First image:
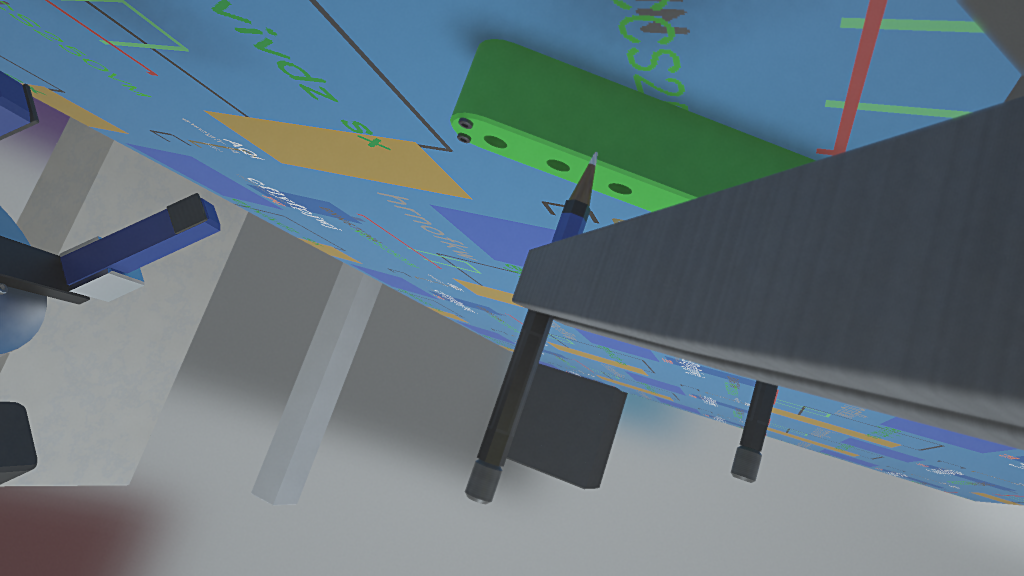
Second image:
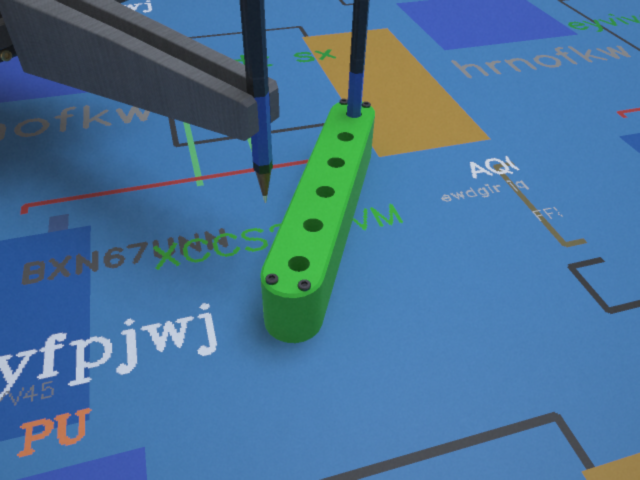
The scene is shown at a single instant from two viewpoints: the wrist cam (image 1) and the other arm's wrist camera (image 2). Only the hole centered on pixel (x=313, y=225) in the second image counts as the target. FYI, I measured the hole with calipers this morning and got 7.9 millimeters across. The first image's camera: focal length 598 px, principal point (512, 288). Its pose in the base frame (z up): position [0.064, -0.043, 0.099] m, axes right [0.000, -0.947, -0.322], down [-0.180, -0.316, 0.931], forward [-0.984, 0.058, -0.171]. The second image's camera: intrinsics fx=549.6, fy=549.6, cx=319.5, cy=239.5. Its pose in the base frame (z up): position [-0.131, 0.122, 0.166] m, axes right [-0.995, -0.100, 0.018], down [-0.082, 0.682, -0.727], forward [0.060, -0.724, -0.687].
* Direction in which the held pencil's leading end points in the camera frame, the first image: [0.33, -0.93, 0.17]
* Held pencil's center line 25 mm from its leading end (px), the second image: (261, 149)
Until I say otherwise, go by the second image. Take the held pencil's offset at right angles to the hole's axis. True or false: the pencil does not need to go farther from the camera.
True
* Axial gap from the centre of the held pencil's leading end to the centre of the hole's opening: 1.0 mm
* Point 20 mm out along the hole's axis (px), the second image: (313, 183)
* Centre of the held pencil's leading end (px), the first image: (596, 152)
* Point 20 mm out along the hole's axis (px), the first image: (538, 223)
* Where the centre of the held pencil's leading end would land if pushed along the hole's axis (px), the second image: (265, 204)
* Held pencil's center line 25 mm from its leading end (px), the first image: (568, 233)
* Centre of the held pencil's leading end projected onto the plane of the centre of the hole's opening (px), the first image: (597, 149)
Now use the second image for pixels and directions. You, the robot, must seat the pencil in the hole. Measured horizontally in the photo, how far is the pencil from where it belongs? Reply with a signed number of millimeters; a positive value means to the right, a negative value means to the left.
-18.2 mm
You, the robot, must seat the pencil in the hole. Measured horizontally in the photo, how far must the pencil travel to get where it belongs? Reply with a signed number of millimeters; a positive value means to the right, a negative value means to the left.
+18.2 mm
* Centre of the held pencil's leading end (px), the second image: (265, 202)
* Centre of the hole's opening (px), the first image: (558, 165)
